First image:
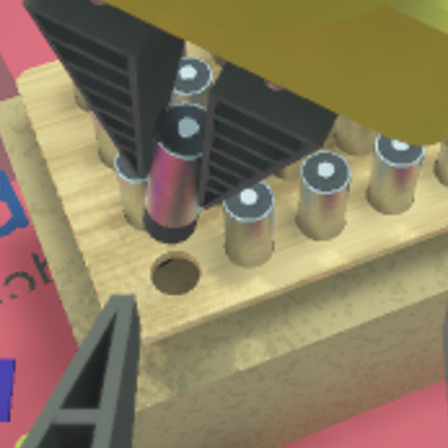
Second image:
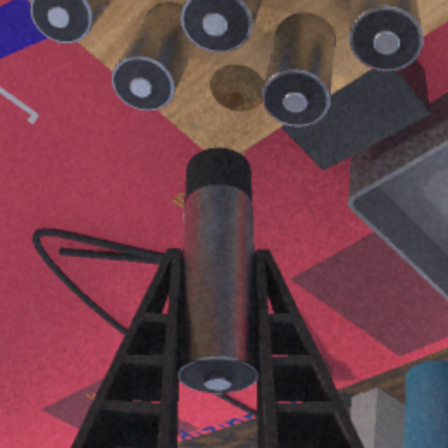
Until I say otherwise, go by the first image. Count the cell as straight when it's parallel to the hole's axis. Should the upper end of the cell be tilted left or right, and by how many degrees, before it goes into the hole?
Left, 8 degrees
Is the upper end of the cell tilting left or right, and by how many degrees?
Right, 8 degrees
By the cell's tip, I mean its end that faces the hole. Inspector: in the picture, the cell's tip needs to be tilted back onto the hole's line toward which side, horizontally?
Right
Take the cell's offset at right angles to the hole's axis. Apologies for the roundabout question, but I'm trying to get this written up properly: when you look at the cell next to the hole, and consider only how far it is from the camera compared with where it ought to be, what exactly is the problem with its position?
It's too close to the camera
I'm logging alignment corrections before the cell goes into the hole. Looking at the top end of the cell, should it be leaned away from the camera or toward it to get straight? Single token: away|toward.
away
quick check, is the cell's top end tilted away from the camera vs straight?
no
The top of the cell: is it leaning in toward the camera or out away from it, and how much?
In toward the camera, 8 degrees
